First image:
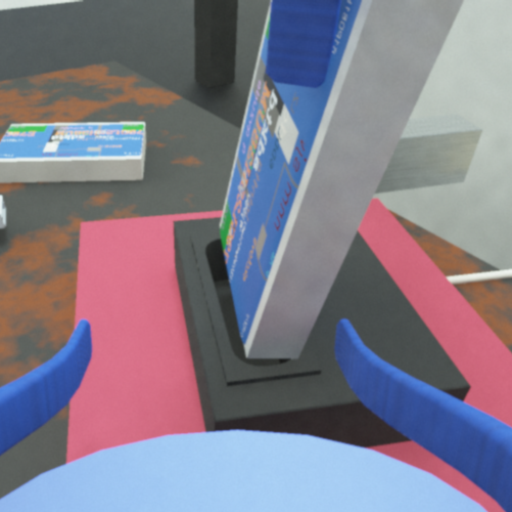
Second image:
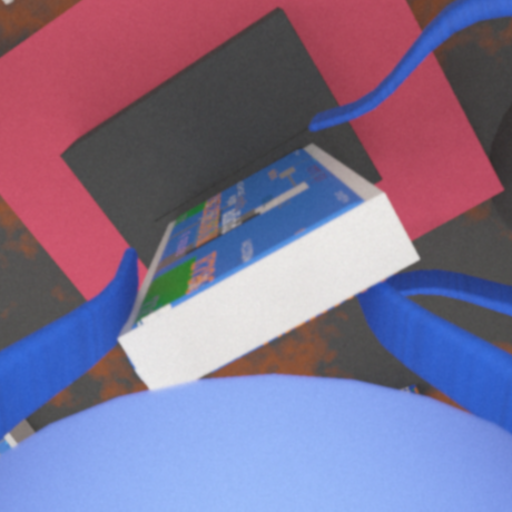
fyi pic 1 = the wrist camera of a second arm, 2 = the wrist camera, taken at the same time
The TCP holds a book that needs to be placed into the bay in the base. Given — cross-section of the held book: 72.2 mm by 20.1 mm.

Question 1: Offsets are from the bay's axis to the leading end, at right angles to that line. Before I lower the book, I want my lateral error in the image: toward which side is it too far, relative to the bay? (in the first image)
The right.
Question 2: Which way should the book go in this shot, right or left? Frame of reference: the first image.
It should go left.
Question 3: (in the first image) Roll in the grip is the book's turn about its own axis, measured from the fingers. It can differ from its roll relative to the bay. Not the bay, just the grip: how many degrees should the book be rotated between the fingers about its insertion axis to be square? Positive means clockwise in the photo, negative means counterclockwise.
30°
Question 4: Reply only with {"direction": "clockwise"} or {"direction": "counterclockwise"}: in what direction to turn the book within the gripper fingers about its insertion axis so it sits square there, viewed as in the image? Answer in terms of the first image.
{"direction": "clockwise"}
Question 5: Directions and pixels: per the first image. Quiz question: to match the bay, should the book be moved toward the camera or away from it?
Toward it
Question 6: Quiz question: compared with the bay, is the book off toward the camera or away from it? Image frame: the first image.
Away from it
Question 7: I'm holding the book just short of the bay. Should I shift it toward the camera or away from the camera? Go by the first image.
I should shift it toward the camera.
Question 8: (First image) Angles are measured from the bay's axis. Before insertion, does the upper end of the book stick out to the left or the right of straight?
right
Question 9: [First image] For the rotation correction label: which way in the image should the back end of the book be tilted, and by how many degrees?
Left, 9°
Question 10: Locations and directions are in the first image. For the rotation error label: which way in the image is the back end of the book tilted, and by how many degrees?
Right, 9°
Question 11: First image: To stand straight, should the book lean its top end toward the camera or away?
away
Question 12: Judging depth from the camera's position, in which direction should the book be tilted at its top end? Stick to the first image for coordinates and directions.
Away from the camera's position
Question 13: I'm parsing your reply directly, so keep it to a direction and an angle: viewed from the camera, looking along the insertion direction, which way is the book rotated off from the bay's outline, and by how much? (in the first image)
clockwise 3°
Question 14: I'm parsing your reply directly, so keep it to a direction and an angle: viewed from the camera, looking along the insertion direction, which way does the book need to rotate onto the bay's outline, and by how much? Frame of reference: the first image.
counterclockwise 3°
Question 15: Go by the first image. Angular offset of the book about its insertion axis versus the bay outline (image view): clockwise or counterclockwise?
clockwise
